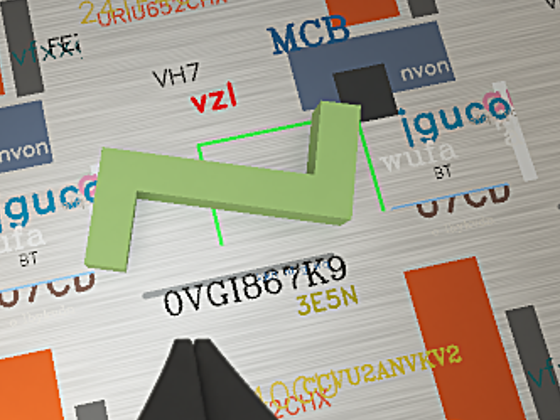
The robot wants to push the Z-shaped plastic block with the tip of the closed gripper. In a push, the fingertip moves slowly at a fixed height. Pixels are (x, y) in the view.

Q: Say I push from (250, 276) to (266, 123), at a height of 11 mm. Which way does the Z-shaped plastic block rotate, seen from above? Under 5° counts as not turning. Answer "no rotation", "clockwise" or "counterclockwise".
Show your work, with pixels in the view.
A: In the view, it goes mostly up.
The center of mass is at (223, 187).
The push's line passes right of the center of mass.
Pushing up, right of the center of mass, turns it counterclockwise.
Answer: counterclockwise
